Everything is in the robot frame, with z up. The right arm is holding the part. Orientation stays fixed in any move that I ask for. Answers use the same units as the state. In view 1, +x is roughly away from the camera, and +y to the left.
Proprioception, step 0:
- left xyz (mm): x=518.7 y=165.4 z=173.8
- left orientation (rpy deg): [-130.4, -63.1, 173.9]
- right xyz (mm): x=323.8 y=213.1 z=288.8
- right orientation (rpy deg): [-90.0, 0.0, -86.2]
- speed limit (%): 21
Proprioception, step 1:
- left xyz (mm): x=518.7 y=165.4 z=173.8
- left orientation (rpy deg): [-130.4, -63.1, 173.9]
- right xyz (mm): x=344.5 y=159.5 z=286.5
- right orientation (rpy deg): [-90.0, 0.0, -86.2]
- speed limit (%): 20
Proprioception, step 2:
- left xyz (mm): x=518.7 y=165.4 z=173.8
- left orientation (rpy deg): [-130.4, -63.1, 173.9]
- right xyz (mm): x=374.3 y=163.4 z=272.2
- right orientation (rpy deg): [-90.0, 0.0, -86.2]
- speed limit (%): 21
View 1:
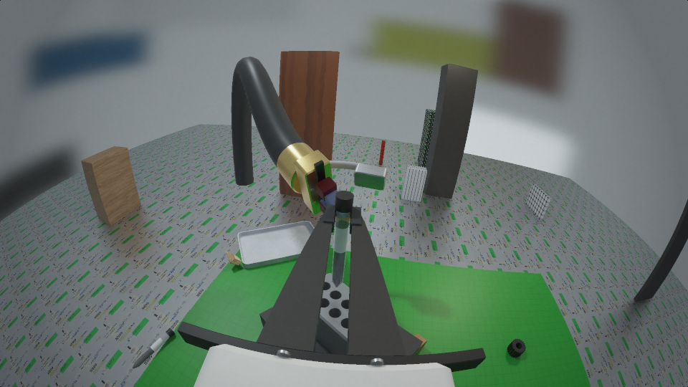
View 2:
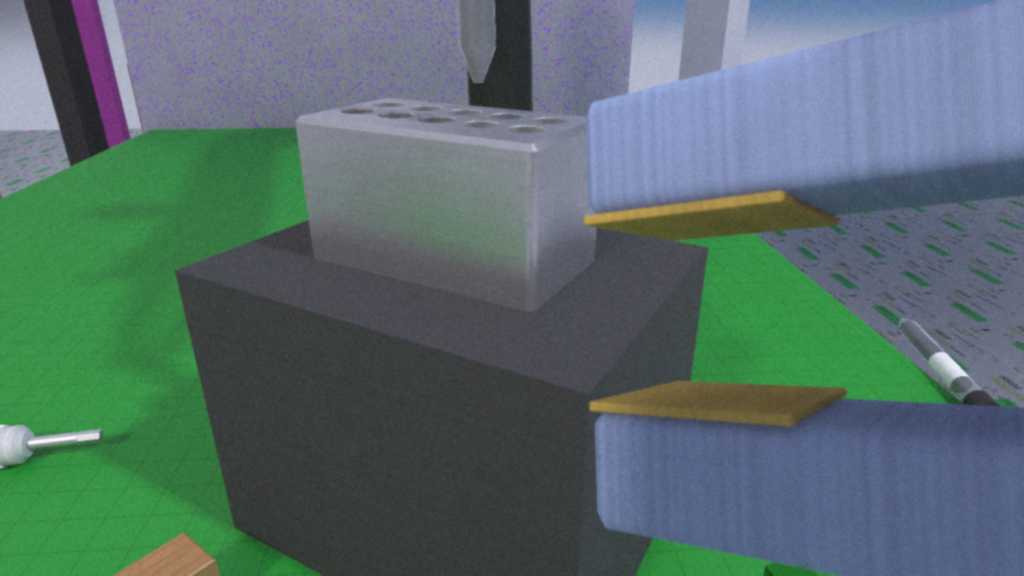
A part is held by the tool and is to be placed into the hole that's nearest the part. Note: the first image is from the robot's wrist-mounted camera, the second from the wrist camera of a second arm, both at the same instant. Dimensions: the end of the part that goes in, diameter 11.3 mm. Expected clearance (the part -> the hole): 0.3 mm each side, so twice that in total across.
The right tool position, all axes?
x=374.3 y=163.4 z=272.2
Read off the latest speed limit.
21%
